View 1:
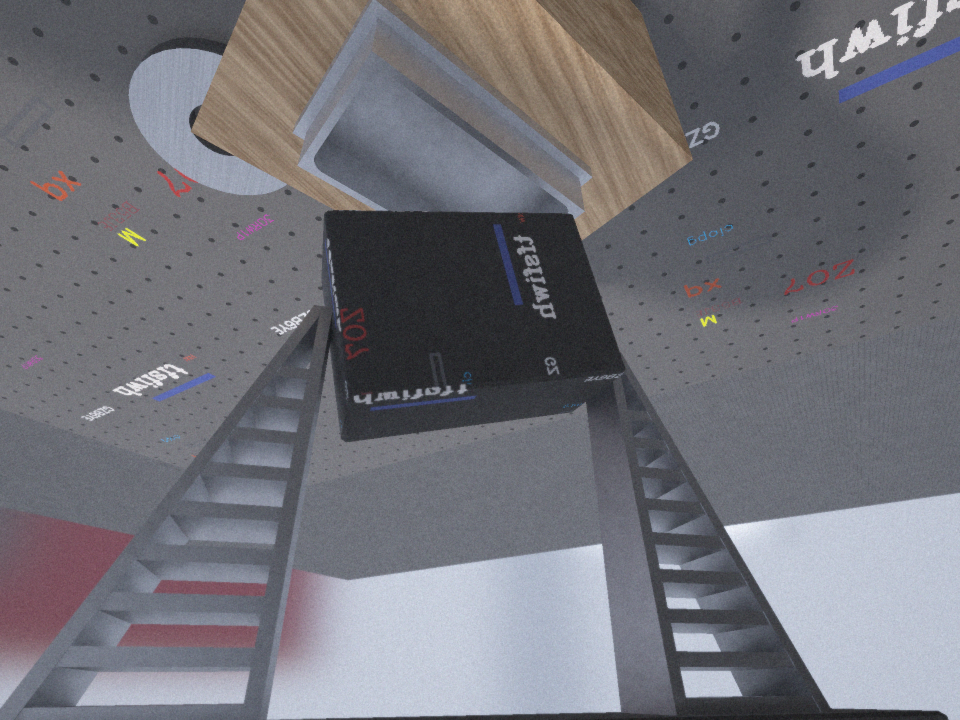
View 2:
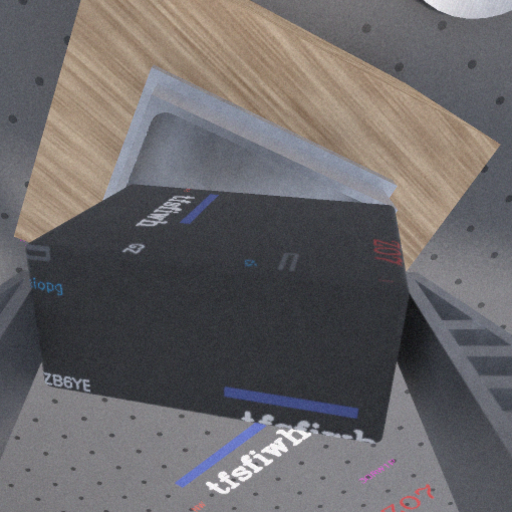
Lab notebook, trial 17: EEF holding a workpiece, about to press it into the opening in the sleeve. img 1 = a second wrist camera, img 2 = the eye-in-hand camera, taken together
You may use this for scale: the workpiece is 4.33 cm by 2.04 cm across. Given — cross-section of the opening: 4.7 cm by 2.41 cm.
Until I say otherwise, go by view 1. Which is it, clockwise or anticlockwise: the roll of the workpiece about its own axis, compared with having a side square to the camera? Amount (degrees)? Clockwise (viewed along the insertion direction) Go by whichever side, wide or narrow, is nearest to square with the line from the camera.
21° clockwise
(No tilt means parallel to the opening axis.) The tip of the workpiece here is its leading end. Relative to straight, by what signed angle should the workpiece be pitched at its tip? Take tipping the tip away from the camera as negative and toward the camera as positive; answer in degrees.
-10°
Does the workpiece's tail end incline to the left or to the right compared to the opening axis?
Right
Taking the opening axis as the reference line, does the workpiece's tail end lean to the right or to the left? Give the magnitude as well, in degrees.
13° right
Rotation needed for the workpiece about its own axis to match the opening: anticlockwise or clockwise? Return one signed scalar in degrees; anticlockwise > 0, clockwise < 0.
-25
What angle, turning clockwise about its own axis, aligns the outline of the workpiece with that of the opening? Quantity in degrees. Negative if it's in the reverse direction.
25
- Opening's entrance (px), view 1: (448, 189)
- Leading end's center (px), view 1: (445, 246)
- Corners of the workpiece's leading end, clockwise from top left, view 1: (327, 209), (569, 213), (530, 272), (324, 278)
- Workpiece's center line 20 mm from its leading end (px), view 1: (468, 344)
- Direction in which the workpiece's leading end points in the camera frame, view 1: [-0.21, -0.91, 0.36]
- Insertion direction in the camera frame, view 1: [-0.01, -0.84, 0.54]
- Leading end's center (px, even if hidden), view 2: (252, 252)
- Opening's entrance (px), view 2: (248, 218)
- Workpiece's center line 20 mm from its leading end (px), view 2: (223, 303)
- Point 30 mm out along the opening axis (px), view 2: (257, 303)
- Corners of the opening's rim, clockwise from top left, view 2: (156, 106), (386, 213), (322, 308), (111, 223)
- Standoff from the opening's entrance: 14.9 mm
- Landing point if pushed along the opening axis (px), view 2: (248, 216)
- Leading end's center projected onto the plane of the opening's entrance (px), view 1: (447, 191)
